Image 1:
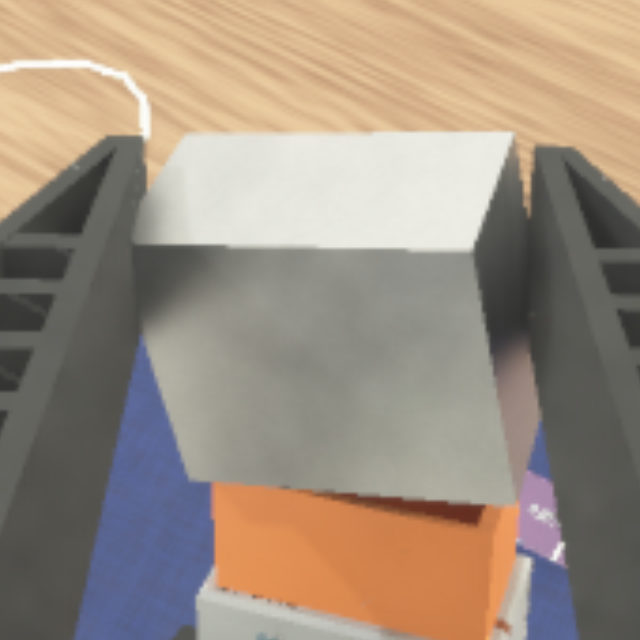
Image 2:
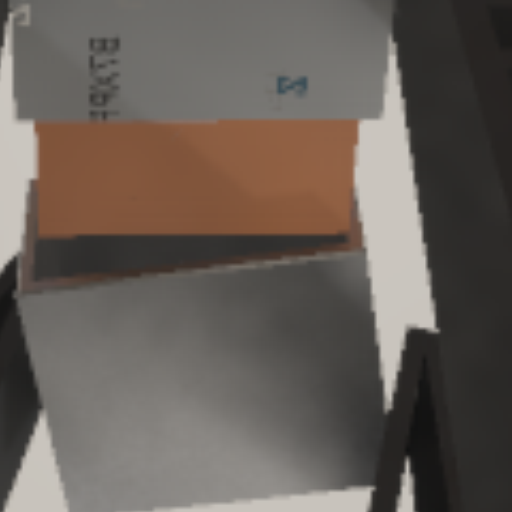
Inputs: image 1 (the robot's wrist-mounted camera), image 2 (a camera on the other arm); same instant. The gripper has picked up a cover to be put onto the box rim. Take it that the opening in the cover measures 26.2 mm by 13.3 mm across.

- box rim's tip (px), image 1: [369, 460]
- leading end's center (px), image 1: [372, 430]
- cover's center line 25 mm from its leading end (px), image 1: [316, 193]
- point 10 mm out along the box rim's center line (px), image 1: [371, 367]
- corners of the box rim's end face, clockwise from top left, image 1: [260, 394], [523, 448], [493, 536], [211, 472]
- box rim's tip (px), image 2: [190, 182]
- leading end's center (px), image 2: [187, 212]
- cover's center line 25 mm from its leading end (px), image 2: [227, 430]
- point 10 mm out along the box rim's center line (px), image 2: [188, 266]
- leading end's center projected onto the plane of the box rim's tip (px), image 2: [188, 182]
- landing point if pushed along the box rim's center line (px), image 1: [371, 461]
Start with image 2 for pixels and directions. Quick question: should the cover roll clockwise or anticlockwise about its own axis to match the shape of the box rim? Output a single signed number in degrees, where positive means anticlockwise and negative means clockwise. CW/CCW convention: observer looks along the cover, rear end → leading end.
-0.9
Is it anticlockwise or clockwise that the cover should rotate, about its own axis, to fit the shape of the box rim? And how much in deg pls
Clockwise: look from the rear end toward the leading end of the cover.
clockwise, 0.9°
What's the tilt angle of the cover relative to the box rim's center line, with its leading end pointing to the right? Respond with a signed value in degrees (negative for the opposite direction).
-9.7
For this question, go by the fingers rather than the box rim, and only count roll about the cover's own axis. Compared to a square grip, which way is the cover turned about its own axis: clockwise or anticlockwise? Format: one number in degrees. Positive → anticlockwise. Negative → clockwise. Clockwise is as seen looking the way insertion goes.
-15.9
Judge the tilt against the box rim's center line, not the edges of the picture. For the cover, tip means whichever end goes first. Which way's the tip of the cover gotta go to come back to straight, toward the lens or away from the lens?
Toward
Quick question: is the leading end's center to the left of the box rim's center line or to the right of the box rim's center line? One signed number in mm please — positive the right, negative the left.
-0.2
